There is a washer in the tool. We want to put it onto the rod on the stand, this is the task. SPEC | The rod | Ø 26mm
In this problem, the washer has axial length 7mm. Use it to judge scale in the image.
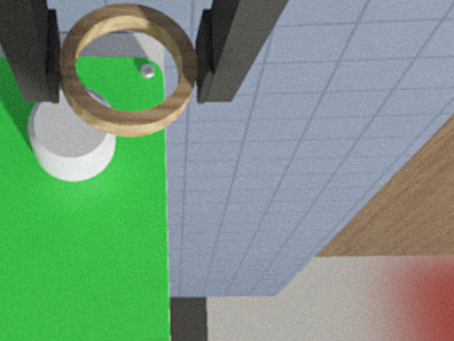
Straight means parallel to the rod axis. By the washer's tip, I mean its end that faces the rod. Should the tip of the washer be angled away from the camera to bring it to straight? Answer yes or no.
yes

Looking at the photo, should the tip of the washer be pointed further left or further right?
It should be pointed further right.

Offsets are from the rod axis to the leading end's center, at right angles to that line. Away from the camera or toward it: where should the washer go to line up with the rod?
Toward it

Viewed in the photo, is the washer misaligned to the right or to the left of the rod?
Right

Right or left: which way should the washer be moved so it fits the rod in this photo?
left

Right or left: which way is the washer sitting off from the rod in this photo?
right
